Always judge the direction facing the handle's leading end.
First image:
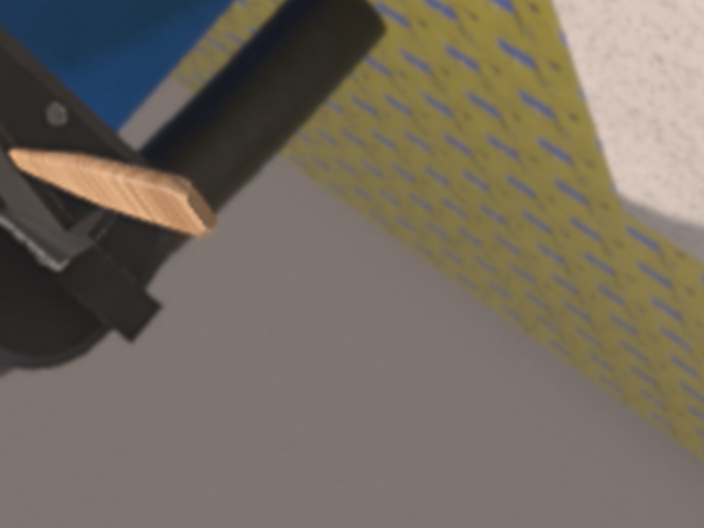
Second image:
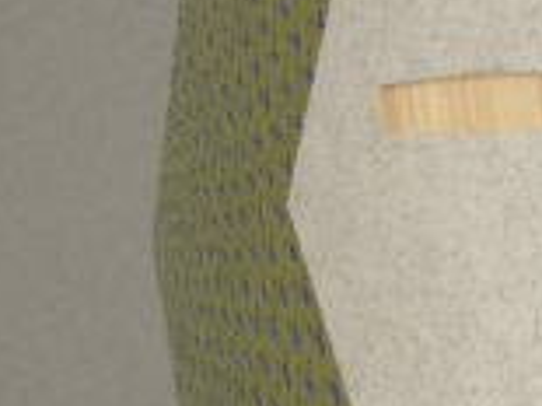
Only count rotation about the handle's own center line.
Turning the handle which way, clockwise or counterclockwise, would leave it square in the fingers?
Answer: Counterclockwise
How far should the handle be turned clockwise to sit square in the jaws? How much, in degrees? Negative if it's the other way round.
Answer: -11
